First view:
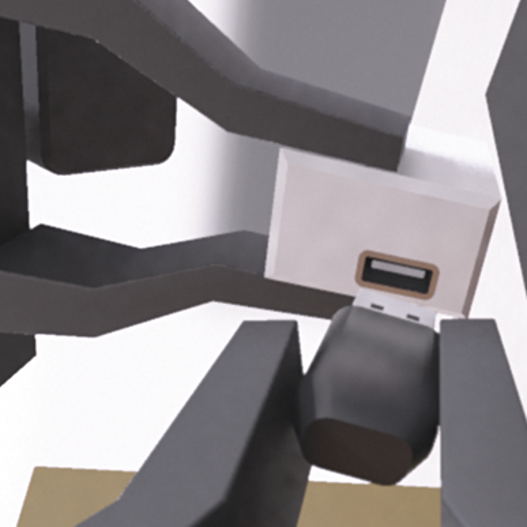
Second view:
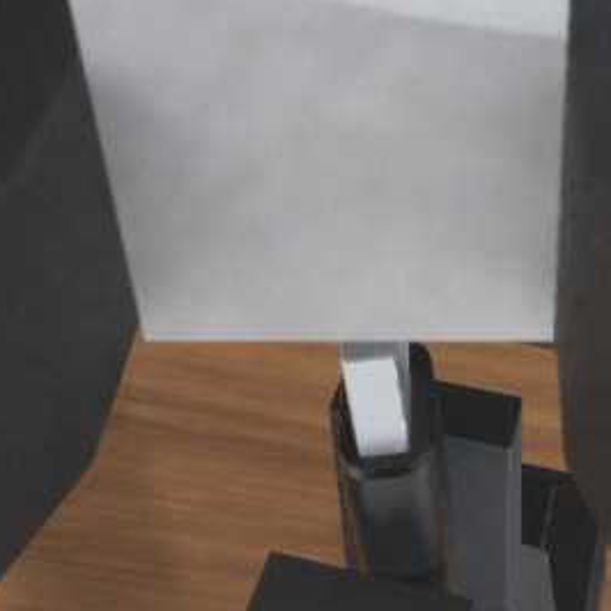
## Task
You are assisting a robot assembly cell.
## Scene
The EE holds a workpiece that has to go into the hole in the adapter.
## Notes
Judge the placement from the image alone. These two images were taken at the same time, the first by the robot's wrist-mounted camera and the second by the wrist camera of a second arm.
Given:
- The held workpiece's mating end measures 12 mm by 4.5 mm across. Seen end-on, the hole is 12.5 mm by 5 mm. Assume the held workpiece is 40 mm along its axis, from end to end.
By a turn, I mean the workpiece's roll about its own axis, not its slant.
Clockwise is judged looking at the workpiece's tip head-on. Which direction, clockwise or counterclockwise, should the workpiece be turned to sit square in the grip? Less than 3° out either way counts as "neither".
Clockwise
